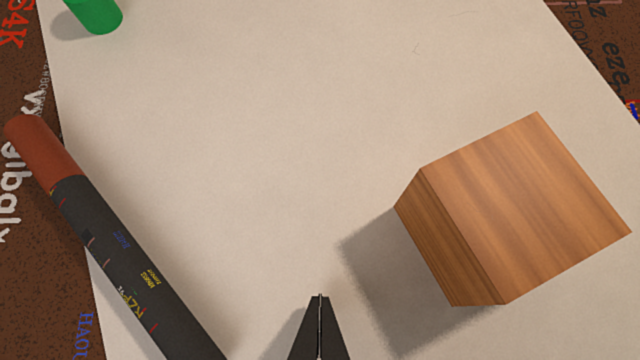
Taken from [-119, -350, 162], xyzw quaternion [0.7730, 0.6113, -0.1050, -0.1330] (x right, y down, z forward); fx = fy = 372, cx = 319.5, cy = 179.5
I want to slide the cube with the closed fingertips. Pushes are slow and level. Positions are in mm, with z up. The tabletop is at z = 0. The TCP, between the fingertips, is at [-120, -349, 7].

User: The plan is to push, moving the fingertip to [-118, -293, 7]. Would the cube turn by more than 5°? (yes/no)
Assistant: yes

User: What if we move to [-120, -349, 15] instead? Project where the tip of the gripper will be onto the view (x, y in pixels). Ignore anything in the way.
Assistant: [319, 307]
